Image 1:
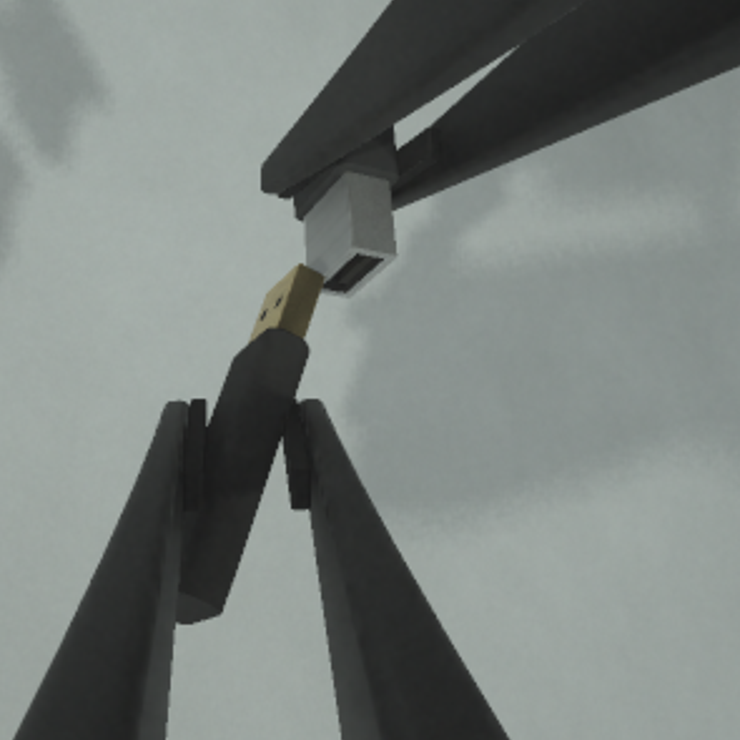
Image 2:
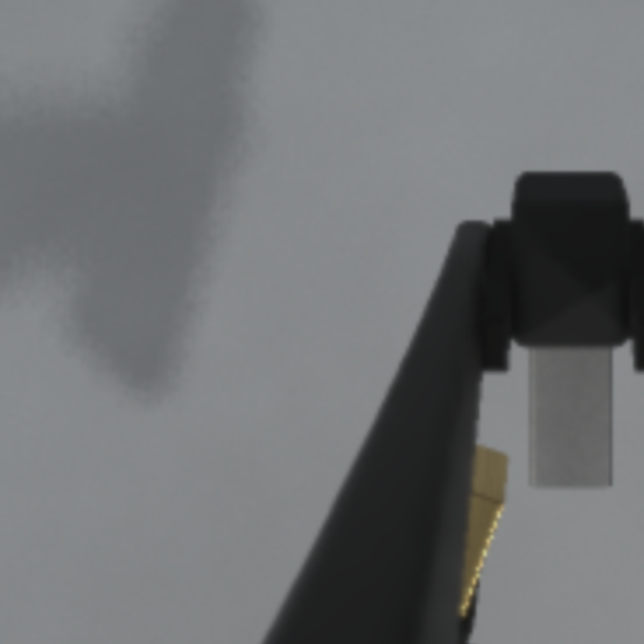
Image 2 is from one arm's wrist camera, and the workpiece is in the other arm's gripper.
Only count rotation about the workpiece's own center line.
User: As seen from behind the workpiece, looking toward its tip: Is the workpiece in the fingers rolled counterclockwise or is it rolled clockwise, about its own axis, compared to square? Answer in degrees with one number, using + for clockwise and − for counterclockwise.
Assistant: +24
